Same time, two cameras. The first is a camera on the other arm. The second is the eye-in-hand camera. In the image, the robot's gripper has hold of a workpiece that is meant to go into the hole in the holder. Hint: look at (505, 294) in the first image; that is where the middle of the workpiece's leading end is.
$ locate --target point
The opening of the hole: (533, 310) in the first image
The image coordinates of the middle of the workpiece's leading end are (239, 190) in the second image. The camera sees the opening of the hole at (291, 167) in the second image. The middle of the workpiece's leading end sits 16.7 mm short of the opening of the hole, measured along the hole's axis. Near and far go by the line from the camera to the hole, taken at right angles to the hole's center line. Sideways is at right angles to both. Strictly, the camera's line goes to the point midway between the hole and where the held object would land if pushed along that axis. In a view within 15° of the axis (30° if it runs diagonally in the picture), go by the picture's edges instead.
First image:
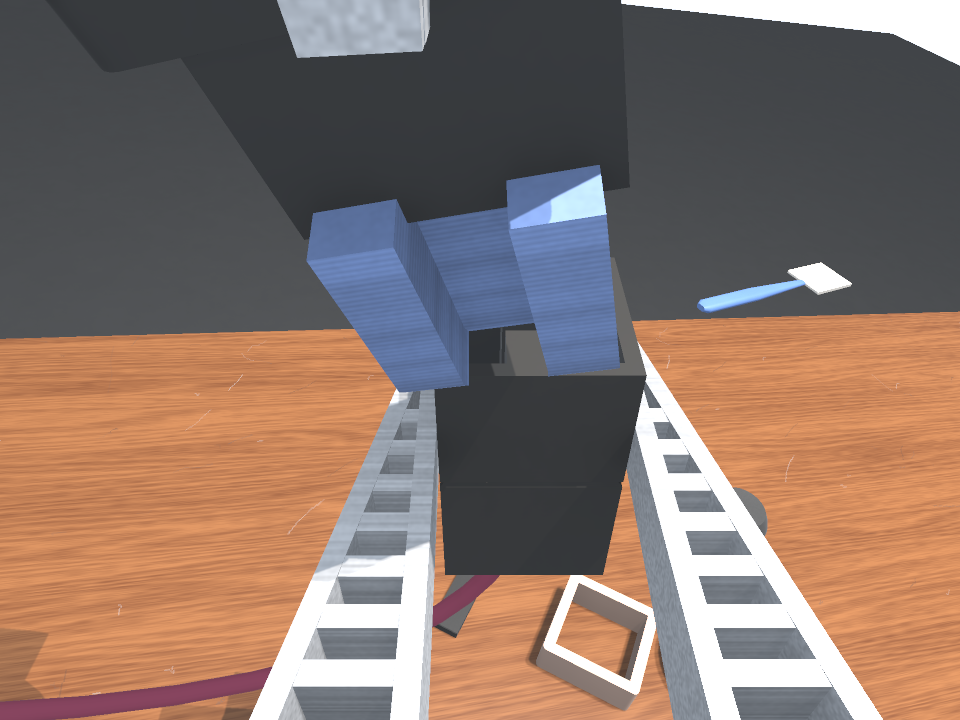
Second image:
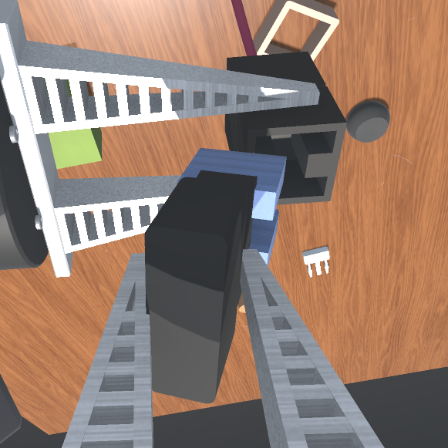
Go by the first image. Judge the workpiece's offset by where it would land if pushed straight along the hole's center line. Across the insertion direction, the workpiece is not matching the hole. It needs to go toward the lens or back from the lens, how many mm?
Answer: Back from the lens, 19.1 mm.

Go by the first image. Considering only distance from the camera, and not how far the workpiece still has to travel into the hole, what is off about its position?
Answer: It is too close to the camera

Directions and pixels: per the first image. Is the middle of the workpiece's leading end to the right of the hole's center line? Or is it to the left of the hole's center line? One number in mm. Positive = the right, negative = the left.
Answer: -3.8

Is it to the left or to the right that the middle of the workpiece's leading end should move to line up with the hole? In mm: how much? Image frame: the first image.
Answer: right, 3.8 mm

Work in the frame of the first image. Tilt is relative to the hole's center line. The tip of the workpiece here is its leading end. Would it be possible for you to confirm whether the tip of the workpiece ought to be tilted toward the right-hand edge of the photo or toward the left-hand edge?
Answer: It ought to be tilted toward the left-hand edge.

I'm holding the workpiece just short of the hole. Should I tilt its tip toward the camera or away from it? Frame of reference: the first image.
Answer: Toward the camera.
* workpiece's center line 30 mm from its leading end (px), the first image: (434, 78)
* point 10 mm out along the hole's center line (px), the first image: (536, 254)
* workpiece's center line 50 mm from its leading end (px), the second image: (198, 286)
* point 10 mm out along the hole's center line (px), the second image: (298, 186)
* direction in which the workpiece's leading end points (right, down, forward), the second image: [0.30, -0.53, 0.79]
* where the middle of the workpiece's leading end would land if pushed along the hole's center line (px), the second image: (231, 157)
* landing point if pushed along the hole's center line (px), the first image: (501, 398)

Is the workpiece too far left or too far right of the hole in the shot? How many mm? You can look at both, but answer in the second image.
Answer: Left, 16.2 mm

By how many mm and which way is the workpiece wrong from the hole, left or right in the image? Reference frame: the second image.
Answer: 16.2 mm left
